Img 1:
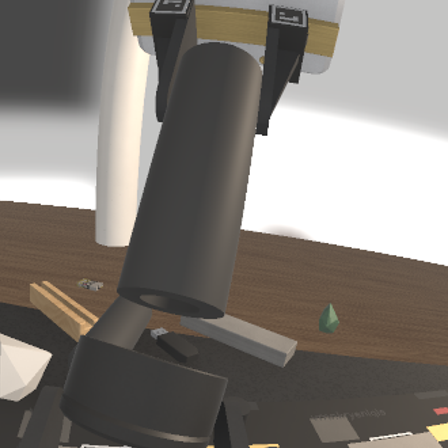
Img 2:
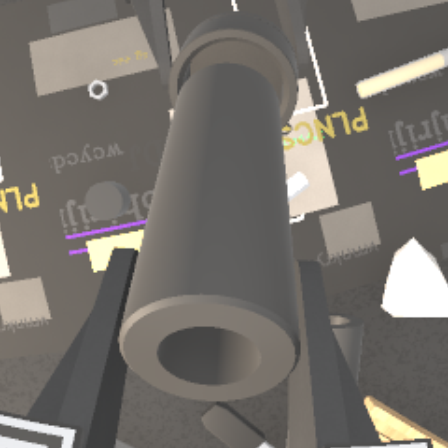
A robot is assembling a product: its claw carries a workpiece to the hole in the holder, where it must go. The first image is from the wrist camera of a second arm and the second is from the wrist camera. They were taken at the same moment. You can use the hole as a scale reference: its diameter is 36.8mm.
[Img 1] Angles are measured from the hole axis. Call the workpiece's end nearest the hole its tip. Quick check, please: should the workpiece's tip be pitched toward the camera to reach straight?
No

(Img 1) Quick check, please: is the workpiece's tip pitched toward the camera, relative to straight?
Yes

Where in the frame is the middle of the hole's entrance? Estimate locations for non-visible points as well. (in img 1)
[154, 357]

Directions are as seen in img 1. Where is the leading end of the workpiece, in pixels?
[170, 304]

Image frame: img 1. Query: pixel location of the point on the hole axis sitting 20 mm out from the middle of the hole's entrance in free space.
[173, 295]

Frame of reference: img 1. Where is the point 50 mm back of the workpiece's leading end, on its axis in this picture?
[201, 166]

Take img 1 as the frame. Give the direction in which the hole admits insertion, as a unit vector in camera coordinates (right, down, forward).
[-0.29, 0.94, -0.19]

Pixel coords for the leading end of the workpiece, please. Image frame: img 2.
[227, 110]

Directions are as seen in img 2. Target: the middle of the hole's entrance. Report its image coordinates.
[232, 91]

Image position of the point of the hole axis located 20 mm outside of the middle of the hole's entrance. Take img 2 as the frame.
[226, 115]

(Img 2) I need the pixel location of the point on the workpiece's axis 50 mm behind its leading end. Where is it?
[220, 204]

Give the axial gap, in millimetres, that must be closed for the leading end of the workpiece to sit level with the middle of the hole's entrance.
17.0 mm

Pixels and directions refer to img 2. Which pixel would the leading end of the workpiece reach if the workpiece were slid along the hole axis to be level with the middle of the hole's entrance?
[232, 89]

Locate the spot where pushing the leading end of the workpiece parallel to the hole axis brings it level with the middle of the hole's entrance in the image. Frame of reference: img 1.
[154, 357]
